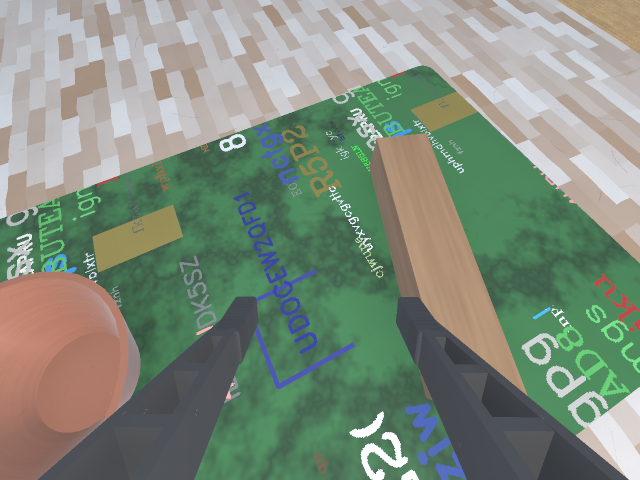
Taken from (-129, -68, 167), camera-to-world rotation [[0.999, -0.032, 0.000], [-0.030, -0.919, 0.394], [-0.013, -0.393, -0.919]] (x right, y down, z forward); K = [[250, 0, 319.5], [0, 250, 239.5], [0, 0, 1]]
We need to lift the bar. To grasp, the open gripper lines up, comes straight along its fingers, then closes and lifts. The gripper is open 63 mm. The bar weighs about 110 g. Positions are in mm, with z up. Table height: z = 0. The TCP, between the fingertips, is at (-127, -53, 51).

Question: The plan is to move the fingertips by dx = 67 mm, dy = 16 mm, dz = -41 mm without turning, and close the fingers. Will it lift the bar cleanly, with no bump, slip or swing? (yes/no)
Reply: yes

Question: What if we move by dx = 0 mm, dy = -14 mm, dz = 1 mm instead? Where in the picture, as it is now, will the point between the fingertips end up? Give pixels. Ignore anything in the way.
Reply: (327, 342)

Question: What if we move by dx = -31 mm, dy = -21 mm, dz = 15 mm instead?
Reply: (245, 368)

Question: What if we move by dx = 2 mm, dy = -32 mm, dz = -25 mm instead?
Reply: (332, 384)

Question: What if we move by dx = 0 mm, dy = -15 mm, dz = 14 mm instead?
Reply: (329, 345)
